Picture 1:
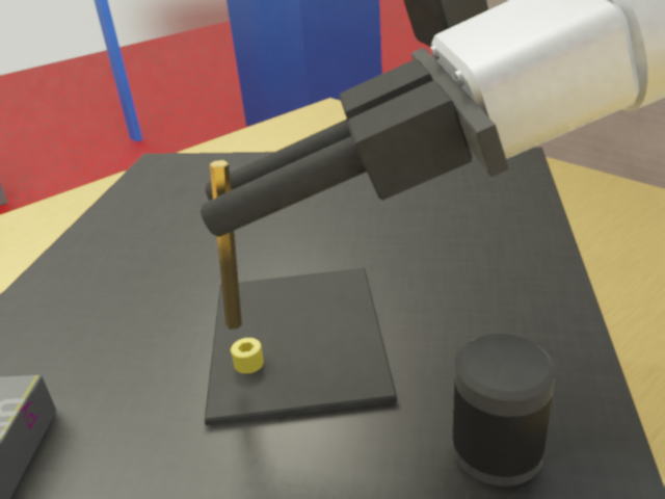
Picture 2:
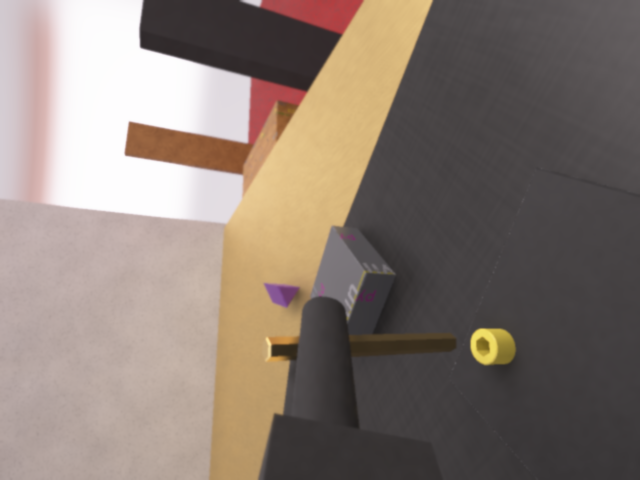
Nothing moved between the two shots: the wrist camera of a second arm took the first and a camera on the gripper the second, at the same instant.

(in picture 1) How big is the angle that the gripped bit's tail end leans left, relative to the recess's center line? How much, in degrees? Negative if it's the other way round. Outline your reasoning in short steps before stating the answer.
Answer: Tip at (233, 325)
50 mm back along its center line: (224, 216)
If it were straight, that would be at (212, 219)
The difference has a component of 12.1 px right
At about 2.71 px/mm, that's 12.1 / 2.71 = 4.5 mm
Its tail end leans asin(4.5 / 50) = 5° that way, so its tip points left
=> -5
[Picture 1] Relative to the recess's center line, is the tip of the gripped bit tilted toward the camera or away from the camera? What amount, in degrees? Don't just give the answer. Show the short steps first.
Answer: If it were straight, the gripped bit would be seen about 53° from end-on
It's seen about 55° from end-on
Its tail end leans 55 - 53 = 2° away from the camera, so its tip points toward the camera
=> 2 degrees toward
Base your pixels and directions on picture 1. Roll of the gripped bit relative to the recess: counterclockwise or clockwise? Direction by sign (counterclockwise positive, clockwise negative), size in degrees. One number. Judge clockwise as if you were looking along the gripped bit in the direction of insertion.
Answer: 0
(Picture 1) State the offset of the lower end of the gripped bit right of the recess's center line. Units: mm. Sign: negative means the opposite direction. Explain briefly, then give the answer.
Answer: Tip at (233, 325), recess at (245, 347)
Gap along the axis ≈ 12.2 mm
Pushed straight in, it lands at (238, 348)
Its miss has a component of 7.5 px left
Scale that way ≈ 2.39 px/mm
Offset = 7.5 / 2.39 = 3.1 mm
=> -3.1
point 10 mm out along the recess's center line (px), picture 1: (242, 328)
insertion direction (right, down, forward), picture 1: [0.08, 0.85, 0.52]
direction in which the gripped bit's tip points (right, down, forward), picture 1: [0.00, 0.88, 0.48]
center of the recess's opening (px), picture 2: (482, 346)
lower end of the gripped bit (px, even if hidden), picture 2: (451, 342)
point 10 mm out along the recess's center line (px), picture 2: (461, 346)
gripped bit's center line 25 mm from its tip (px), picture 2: (396, 344)
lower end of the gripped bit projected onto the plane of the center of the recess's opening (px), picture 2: (476, 341)
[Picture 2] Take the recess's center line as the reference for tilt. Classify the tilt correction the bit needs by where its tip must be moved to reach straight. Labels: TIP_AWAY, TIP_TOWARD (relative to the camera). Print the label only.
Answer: TIP_TOWARD
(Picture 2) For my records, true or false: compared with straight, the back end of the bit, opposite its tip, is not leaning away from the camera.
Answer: True
